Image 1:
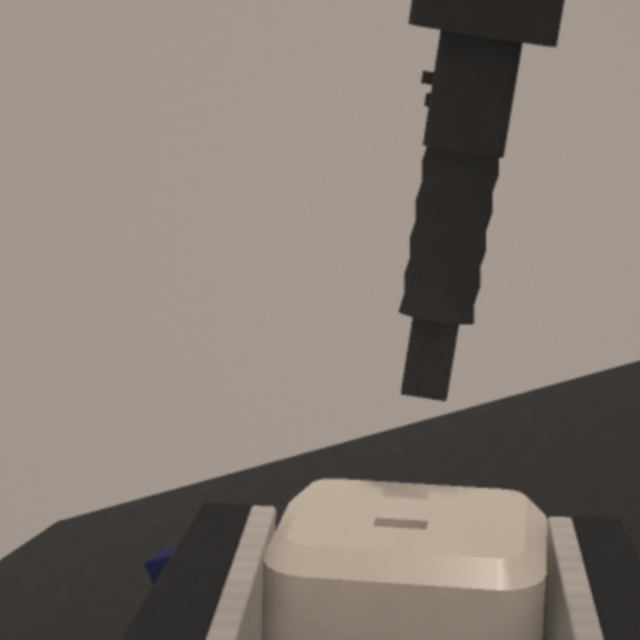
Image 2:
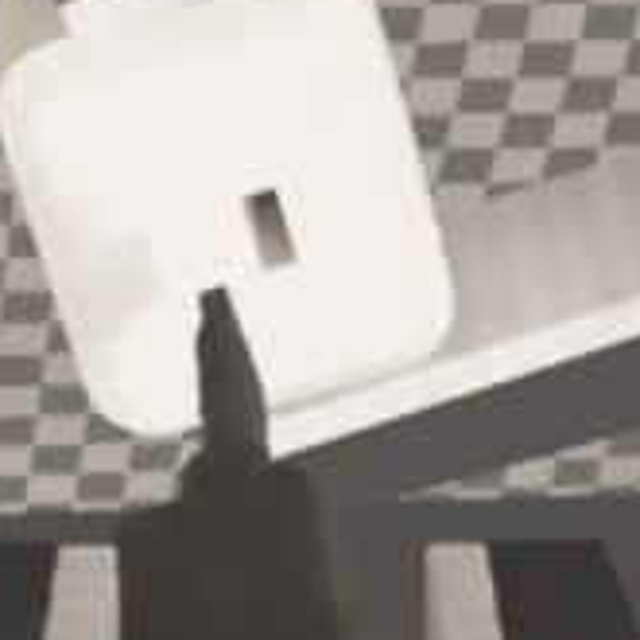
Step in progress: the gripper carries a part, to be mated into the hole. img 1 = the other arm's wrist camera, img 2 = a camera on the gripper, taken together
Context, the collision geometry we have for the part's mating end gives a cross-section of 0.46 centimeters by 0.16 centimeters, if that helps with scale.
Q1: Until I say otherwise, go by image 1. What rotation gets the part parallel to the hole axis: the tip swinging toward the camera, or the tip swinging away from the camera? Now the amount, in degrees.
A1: Toward, 1°
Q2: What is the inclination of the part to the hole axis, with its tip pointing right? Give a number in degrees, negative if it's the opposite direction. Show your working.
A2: Tip at [423, 395]
30 mm back along its center line: [472, 92]
If it were straight, that would be at [434, 88]
The difference has a component of 37.6 px right
At about 10.65 px/mm, that's 37.6 / 10.65 = 3.5 mm
Its rear end leans asin(3.5 / 30) = 7° that way, so its tip points left
=> -7
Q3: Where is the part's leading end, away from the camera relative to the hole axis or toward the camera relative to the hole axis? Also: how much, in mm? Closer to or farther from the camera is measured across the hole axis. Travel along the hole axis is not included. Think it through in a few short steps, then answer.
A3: Image 1: tip at [423, 395], hole at [400, 523]
Image 2: tip at [225, 321], hole at [269, 229]
Let g be the gap along the axis, d the offset away from image 1's camera, and s the offset to the right in image 1
s ≈ 1.8 mm
In image 1 it looks 12.3 mm out along the axis: 0.93 g + 0.36 d = 12.3
In image 2 it looks -3.1 mm across the axis (right is positive): -0.97 d - 0.23 s = -3.1
Solving: g = 12.2 mm, d = 2.8 mm
=> Away, 2.8 mm
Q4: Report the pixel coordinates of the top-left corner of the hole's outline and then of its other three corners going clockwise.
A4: [375, 517], [428, 521], [426, 529], [372, 526]
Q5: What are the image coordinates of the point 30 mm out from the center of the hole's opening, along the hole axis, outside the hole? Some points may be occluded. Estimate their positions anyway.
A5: [411, 219]
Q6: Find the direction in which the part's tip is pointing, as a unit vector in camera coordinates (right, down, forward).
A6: [-0.15, 0.97, 0.19]
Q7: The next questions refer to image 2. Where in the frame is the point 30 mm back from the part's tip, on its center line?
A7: [246, 563]
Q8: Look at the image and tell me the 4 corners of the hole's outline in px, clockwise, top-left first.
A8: [238, 196], [276, 186], [299, 262], [262, 272]
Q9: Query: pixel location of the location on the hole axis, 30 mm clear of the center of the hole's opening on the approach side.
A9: [307, 505]
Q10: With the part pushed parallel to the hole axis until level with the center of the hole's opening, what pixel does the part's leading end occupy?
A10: [214, 220]
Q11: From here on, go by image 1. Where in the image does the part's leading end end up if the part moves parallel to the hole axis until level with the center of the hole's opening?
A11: [419, 513]
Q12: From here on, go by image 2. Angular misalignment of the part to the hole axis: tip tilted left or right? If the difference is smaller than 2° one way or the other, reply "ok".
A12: ok
